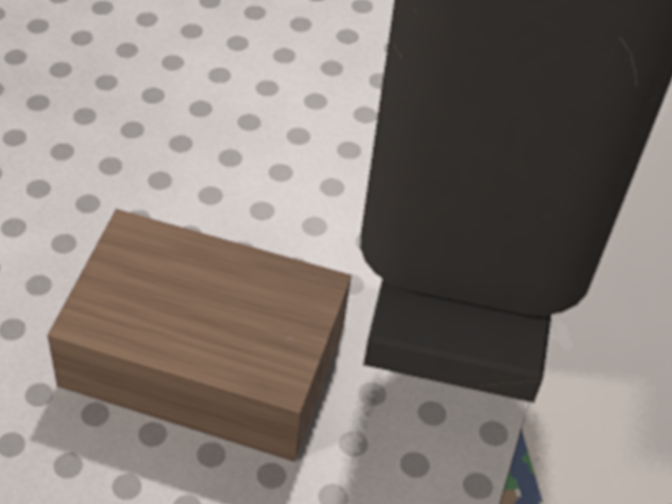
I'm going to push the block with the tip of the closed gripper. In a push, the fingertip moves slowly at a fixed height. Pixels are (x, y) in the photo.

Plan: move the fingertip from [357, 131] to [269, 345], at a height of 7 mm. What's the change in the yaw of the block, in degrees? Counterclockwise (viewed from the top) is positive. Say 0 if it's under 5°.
-41
